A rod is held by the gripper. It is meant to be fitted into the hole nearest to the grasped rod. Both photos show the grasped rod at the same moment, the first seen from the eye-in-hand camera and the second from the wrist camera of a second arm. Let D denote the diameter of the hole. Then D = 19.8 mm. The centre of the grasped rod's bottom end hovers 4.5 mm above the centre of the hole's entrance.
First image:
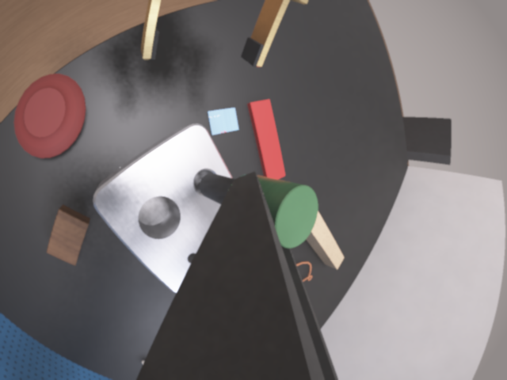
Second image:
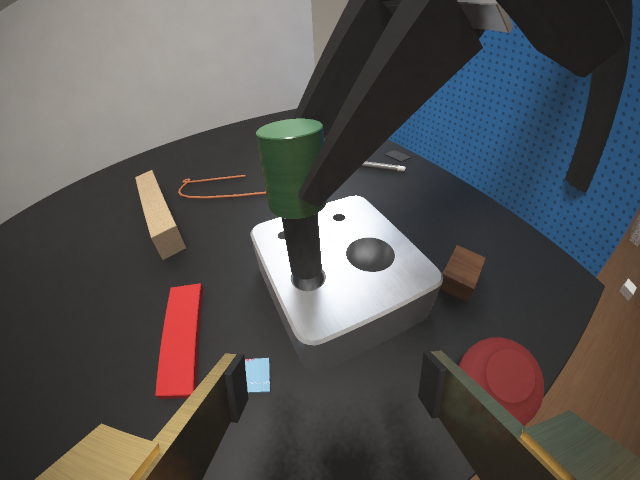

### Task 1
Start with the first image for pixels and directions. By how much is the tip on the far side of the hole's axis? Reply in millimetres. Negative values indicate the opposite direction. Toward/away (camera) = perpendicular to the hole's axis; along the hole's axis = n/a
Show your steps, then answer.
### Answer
The first image: tip at (209, 185), hole at (206, 182)
The second image: tip at (306, 270), hole at (308, 277)
Let g be the gap along the axis, d the offset away from the first image's camera, and s the offset downward in the first image
s ≈ 1.3 mm
In the first image it looks 3.3 mm out along the axis: 0.43 g + 0.9 d - 0.01 s = 3.3
In the second image it looks 4.4 mm out along the axis: 0.66 g + 0.4 d + 0.63 s = 4.4
Solving: g = 4.5 mm, d = 1.5 mm
=> 1.5

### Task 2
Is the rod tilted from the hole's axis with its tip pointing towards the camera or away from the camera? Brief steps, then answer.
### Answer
Tip at (209, 185)
50 mm back along its center line: (247, 199)
If it were straight, that would be at (246, 196)
The difference has a component of 2.1 px away from the camera
At about 1.36 px/mm, that's 2.1 / 1.36 = 1.5 mm
Its tail end leans asin(1.5 / 50) = 2° that way, so its tip points towards the camera
=> towards

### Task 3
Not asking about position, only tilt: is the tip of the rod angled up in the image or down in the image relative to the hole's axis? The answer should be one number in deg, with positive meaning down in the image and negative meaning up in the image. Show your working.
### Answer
Tip at (209, 185)
50 mm back along its center line: (247, 199)
If it were straight, that would be at (246, 196)
The difference has a component of 2.0 px down in the image
At about 1.71 px/mm, that's 2.0 / 1.71 = 1.2 mm
Its tail end leans asin(1.2 / 50) = 1° that way, so its tip points up in the image
=> -1
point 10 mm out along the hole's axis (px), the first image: (211, 183)
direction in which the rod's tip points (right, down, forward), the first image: [-0.62, -0.18, 0.77]
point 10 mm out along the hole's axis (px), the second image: (307, 266)
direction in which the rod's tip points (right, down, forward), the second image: [0.06, 0.77, 0.63]
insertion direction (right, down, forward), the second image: [0.04, 0.75, 0.66]
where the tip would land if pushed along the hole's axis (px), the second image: (307, 275)
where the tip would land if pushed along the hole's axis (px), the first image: (207, 184)

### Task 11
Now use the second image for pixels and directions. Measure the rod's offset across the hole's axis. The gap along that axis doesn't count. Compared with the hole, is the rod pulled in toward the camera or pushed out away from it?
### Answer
Pushed out

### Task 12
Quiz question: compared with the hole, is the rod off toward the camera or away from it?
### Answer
Away from it
